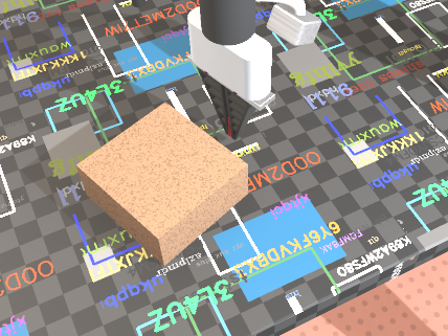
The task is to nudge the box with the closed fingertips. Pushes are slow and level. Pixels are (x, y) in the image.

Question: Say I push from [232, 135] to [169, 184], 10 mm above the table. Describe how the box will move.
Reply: It slides along with almost no turn.
